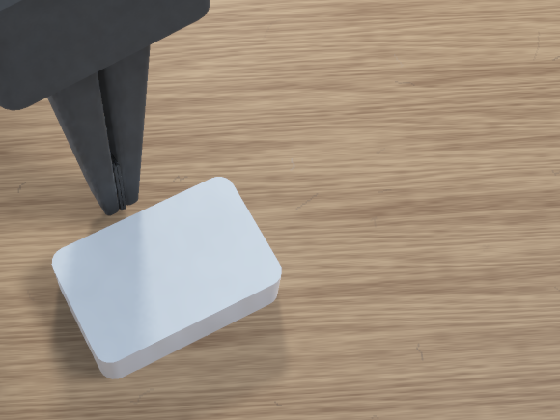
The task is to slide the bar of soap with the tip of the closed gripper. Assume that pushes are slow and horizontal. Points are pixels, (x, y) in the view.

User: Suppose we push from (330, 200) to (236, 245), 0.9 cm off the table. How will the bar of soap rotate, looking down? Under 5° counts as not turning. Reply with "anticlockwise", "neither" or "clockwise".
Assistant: neither

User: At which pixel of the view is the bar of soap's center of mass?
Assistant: (167, 276)
